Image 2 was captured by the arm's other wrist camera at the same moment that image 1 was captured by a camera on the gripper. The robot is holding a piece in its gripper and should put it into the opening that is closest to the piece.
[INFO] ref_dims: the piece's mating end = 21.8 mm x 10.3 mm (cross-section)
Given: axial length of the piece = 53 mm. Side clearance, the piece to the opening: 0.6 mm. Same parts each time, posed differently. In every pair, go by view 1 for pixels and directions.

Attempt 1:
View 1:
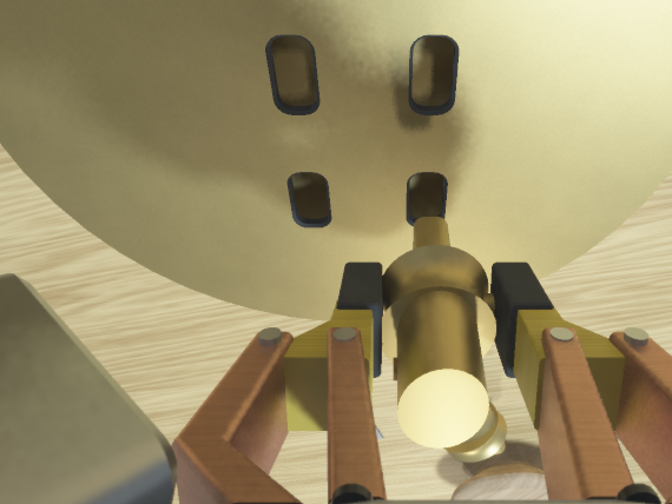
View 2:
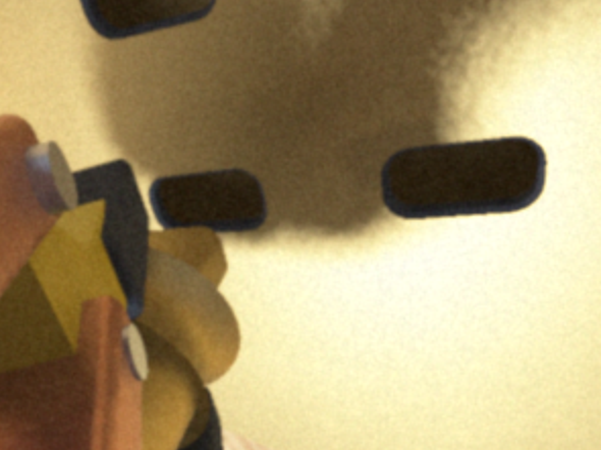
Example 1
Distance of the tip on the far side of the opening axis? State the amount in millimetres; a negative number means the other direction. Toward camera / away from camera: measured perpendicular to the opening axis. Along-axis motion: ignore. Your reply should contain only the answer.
0
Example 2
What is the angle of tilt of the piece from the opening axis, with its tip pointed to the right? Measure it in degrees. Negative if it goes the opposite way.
0.0
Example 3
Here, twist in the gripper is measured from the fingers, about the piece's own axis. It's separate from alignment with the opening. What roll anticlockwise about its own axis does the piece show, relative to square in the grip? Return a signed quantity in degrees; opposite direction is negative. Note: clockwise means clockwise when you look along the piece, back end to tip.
0.0
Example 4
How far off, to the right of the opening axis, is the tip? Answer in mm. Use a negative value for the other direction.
0
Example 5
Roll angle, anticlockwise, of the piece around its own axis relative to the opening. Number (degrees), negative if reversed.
0.0
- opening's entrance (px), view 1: [426, 201]
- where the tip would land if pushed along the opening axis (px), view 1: [426, 201]
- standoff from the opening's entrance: 19 mm

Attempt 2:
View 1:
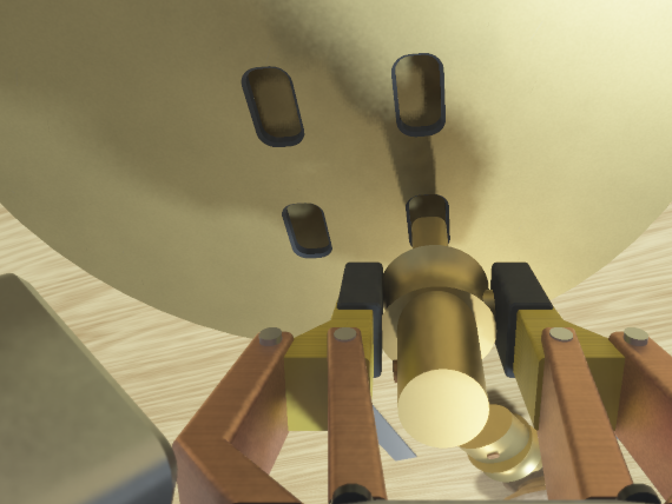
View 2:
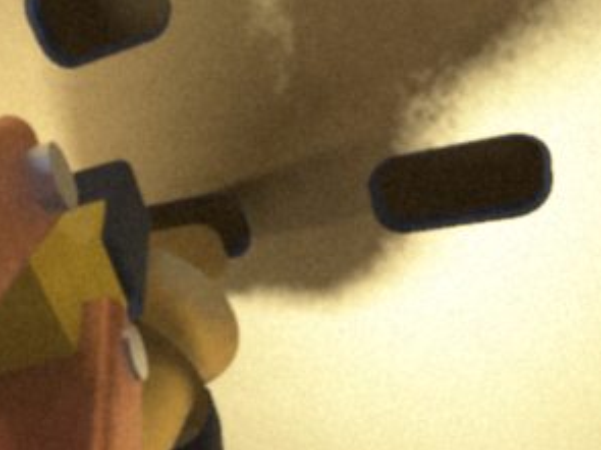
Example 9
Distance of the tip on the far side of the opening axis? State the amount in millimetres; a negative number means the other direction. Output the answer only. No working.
0
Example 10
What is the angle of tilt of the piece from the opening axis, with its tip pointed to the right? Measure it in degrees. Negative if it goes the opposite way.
-0.2
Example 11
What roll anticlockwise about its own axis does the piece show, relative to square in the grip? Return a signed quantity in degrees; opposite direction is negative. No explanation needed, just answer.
+5.4
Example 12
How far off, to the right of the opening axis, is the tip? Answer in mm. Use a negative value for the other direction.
0
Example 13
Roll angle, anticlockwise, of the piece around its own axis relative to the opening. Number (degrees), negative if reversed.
0.0
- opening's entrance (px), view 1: [428, 224]
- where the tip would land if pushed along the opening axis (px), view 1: [428, 224]
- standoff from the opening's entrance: 8 mm
